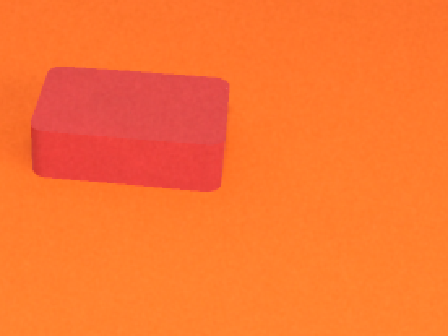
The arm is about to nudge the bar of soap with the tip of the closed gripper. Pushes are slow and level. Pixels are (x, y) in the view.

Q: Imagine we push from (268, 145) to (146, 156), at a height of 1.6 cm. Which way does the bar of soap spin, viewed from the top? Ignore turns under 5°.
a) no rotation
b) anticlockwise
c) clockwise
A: c
